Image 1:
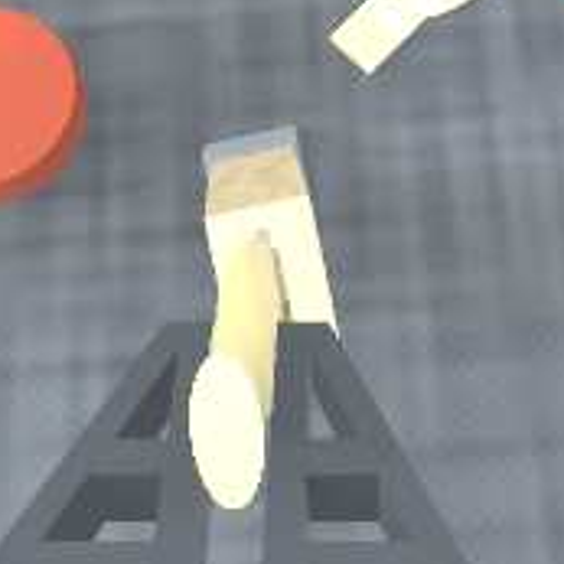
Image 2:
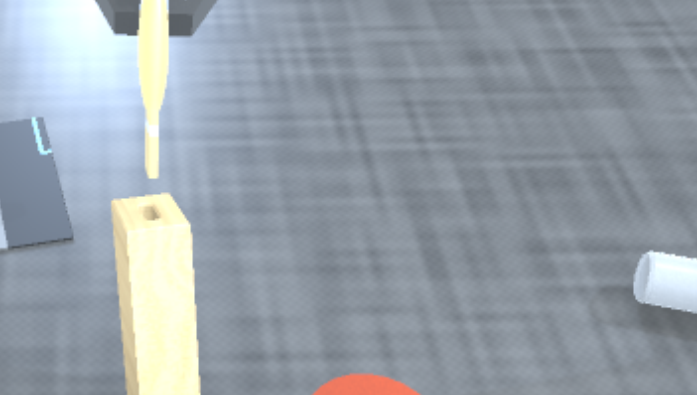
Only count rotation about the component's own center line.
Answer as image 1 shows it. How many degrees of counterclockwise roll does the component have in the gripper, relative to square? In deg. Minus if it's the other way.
7
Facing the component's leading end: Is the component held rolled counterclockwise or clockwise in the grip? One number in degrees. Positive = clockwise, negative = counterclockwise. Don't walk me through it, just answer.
7
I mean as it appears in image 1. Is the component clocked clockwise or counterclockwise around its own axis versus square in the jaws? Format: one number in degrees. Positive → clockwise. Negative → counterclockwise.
-7
